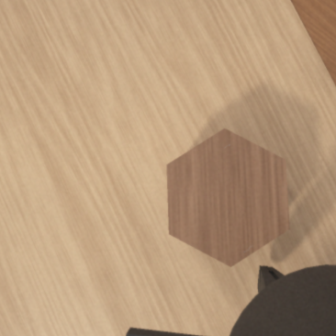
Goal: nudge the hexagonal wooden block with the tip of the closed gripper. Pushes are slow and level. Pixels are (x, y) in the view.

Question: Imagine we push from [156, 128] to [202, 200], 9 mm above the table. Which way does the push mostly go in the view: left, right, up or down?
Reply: down

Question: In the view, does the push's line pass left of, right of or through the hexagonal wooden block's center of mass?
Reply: Left of it

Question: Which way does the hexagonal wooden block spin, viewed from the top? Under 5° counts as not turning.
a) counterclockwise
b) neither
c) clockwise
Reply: a
